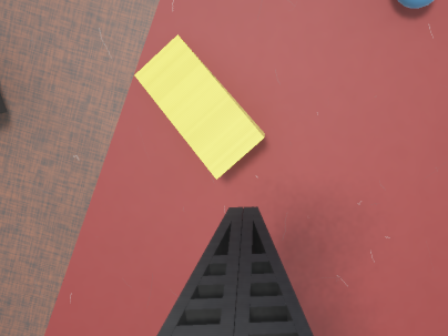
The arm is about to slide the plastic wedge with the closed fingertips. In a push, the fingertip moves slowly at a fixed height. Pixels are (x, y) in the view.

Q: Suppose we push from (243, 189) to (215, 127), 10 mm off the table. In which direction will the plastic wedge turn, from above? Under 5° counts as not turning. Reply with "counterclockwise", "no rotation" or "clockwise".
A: no rotation
